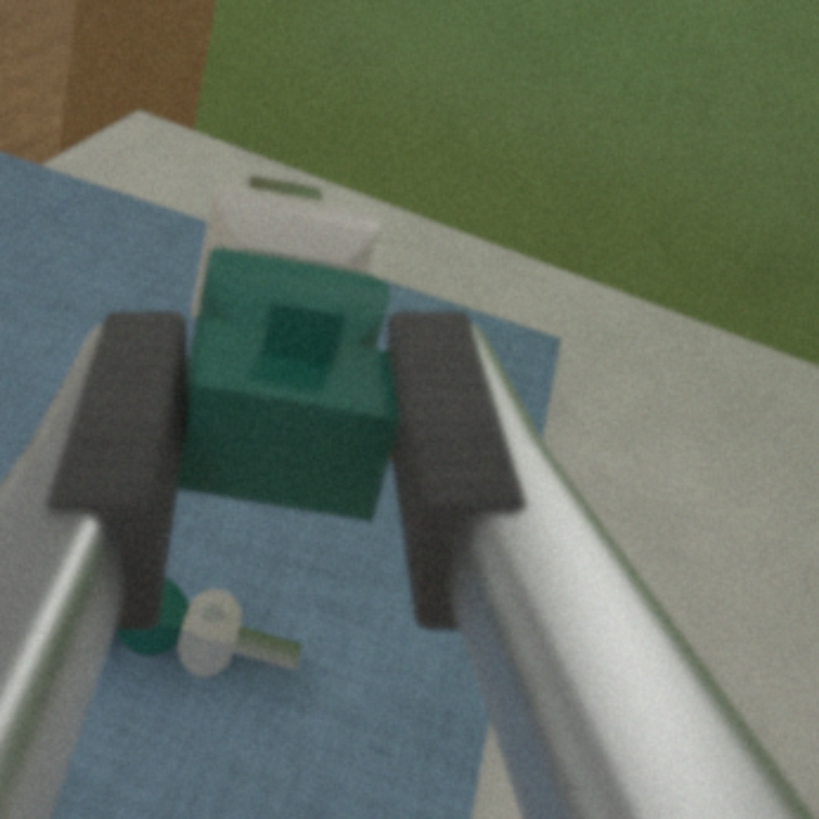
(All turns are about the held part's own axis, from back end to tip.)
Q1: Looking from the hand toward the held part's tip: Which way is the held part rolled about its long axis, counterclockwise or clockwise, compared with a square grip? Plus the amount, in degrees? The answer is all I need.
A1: Clockwise, 11°

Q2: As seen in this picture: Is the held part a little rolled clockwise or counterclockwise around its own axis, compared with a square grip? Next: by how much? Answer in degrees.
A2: Clockwise, 11°
